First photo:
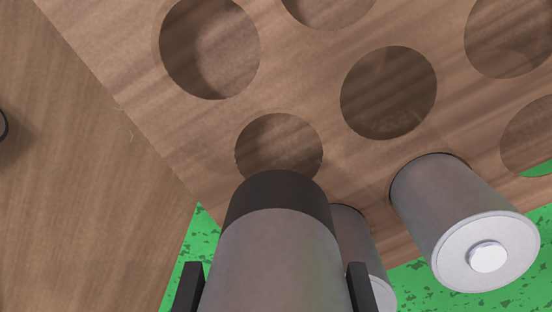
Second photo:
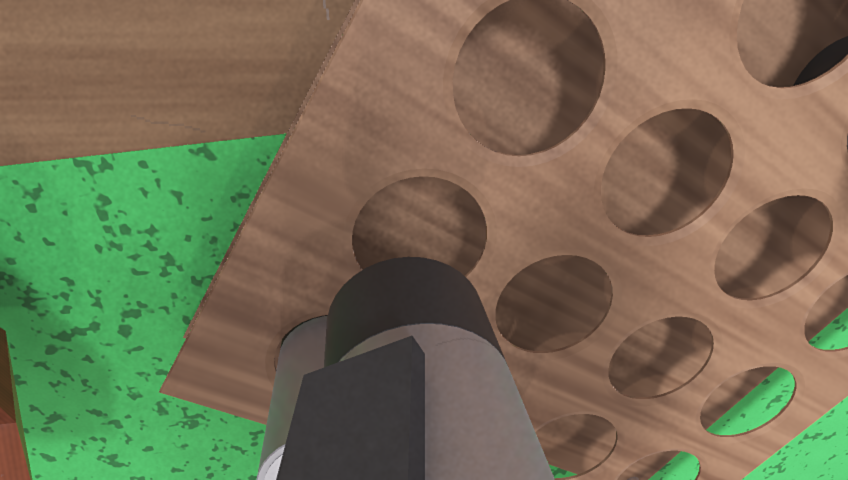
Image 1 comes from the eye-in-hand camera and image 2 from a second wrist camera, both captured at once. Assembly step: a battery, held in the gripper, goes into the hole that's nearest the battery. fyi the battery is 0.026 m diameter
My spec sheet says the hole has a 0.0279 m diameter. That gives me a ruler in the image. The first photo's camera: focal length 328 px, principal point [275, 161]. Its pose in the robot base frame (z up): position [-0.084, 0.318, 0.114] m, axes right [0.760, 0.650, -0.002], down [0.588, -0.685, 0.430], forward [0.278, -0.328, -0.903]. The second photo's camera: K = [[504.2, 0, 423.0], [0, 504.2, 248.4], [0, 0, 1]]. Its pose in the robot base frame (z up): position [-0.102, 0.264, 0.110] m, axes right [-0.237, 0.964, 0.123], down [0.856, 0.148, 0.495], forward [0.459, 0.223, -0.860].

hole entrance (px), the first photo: [278, 156]
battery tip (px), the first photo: [279, 214]
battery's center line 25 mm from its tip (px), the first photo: [276, 288]
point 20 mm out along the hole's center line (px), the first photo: [279, 188]
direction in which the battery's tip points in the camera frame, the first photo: [0.03, -0.41, 0.91]
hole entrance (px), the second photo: [420, 242]
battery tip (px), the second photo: [406, 324]
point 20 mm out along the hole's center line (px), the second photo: [434, 299]
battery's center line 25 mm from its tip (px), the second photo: [426, 445]
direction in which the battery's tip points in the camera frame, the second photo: [-0.13, -0.46, 0.88]
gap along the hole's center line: 23 mm
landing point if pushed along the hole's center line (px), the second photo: [395, 254]
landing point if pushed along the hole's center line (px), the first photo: [278, 173]
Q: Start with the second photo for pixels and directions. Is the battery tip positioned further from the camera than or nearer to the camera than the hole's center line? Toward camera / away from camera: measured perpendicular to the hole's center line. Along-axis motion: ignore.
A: further
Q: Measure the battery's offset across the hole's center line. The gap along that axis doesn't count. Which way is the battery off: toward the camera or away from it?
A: Away from the camera, 2 mm.
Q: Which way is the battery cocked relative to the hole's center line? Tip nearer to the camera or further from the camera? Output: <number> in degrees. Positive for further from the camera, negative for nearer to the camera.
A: 1.9
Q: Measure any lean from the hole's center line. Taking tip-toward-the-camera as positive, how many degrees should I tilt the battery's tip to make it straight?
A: 1.9 degrees
